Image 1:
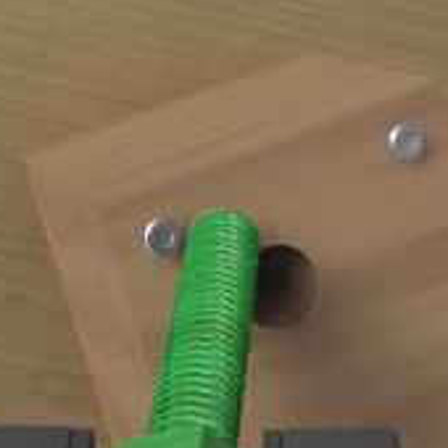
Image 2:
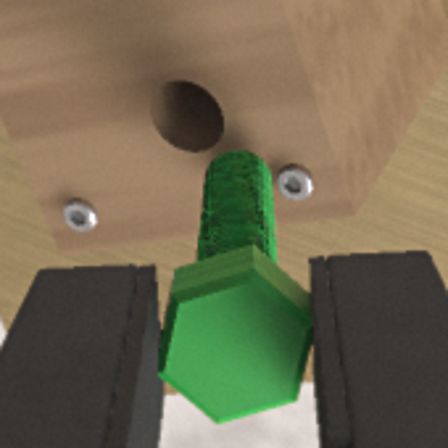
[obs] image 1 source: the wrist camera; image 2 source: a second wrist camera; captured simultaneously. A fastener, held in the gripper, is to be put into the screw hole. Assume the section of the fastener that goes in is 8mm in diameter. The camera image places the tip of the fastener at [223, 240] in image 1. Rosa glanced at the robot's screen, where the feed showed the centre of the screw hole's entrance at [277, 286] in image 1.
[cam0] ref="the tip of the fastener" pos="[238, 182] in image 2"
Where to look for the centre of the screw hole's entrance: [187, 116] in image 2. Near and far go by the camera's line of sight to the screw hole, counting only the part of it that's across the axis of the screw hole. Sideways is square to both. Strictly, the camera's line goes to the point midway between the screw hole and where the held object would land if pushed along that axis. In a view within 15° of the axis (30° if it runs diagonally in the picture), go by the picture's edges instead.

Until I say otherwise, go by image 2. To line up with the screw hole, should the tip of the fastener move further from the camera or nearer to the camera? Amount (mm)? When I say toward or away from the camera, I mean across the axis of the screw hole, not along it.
0.7 mm nearer

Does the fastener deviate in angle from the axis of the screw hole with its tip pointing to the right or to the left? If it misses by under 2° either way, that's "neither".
Left

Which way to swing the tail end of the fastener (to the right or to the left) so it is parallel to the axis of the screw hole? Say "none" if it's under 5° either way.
Left

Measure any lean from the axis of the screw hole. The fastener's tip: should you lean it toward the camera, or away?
toward

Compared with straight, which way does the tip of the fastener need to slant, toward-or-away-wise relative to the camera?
Toward the camera
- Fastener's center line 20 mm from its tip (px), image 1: [208, 332]
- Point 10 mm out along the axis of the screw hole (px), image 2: [152, 158]
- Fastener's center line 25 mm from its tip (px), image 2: [236, 246]
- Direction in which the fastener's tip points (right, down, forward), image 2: [0.03, -0.37, 0.93]
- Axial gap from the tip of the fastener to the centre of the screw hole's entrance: 2.9 mm
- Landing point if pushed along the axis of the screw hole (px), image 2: [246, 170]
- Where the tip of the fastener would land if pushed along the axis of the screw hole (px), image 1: [215, 236]
